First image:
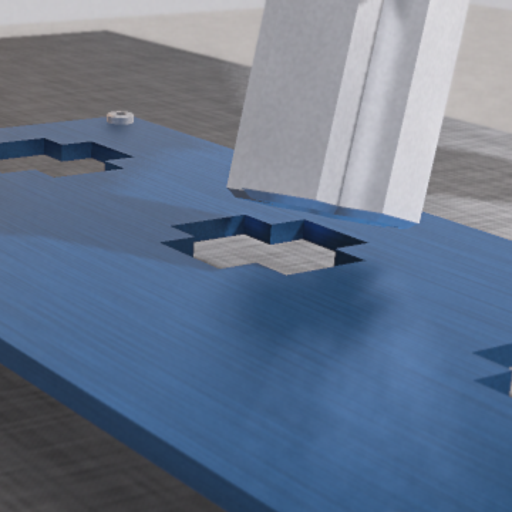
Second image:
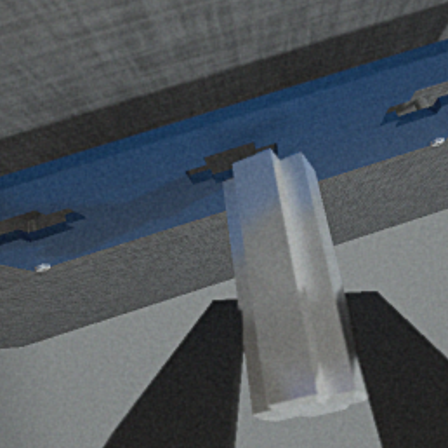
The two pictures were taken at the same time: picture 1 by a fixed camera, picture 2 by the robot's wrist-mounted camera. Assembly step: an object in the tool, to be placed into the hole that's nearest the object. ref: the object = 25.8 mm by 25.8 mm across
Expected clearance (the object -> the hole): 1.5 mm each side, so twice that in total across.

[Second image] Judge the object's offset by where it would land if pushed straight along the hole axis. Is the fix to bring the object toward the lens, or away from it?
Away from the lens, 1.9 mm.

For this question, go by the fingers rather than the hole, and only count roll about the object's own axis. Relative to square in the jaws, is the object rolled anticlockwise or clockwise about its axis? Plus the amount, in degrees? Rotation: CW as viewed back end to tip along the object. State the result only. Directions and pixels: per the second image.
Anticlockwise, 21°

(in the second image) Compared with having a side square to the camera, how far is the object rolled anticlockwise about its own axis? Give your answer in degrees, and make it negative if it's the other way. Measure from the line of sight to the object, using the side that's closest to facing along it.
18

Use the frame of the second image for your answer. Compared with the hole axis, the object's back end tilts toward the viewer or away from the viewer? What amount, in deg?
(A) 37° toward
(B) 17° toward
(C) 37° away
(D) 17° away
B

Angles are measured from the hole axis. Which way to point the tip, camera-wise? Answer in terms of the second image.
Toward the camera.

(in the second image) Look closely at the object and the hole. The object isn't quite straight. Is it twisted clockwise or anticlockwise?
anticlockwise
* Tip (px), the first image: (319, 213)
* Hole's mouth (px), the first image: (264, 242)
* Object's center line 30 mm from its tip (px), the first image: (364, 8)
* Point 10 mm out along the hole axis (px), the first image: (269, 178)
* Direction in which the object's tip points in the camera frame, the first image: [-0.19, 0.97, 0.13]
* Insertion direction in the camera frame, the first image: [-0.02, 0.92, 0.38]
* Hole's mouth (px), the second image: (233, 164)
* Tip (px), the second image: (268, 173)
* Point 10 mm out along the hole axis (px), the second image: (242, 194)
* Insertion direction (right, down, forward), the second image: [-0.30, -0.92, 0.25]
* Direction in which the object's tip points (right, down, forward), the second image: [-0.16, -0.84, 0.52]
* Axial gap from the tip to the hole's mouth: 6.7 mm
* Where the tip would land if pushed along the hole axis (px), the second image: (261, 153)
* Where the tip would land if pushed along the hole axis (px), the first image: (315, 256)

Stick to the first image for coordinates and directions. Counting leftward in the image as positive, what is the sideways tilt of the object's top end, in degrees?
-7°

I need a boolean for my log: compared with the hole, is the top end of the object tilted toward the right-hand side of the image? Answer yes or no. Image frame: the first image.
yes
